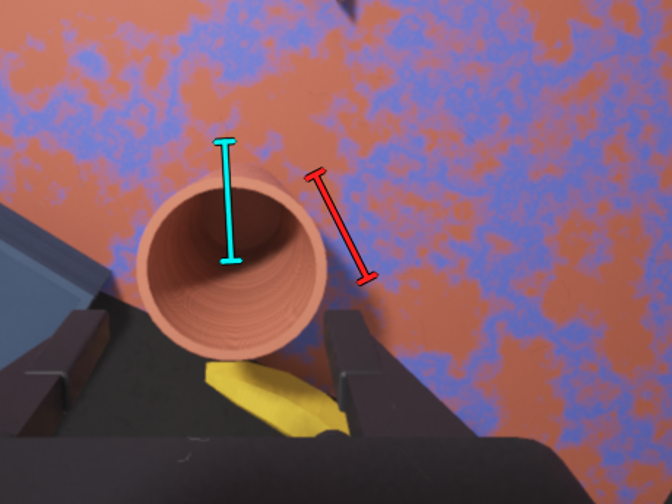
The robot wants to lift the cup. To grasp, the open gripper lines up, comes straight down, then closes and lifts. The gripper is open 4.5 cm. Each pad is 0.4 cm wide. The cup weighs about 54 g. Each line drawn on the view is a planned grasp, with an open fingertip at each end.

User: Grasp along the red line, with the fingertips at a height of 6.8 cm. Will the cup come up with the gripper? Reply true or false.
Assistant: false
